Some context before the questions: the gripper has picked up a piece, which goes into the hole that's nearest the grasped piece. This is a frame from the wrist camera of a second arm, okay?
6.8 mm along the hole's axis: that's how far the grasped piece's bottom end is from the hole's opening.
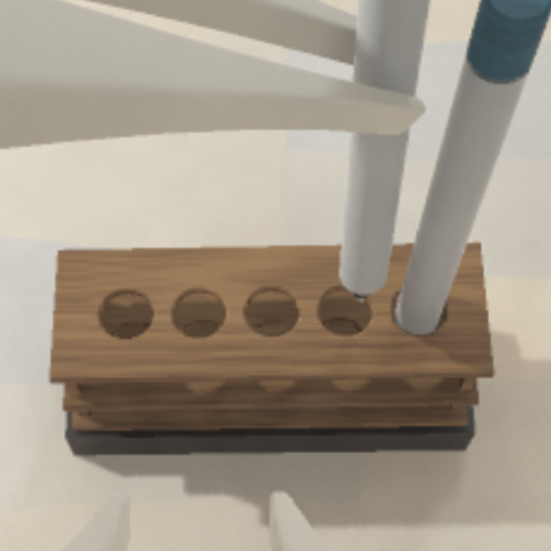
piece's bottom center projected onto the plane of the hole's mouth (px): (358, 312)
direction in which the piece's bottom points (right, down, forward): [0.07, 0.37, 0.93]
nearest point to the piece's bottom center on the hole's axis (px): (347, 298)
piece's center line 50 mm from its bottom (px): (372, 190)
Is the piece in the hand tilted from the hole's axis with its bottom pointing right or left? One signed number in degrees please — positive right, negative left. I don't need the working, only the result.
2
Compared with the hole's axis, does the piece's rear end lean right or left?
left
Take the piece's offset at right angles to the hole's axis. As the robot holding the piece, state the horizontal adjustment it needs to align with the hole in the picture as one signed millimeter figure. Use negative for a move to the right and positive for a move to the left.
+3.3 mm
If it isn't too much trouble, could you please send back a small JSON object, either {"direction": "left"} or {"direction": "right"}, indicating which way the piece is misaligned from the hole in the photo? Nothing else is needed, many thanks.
{"direction": "right"}
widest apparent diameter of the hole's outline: 55 px
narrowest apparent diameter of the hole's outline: 48 px
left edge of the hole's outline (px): (318, 305)
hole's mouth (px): (345, 310)
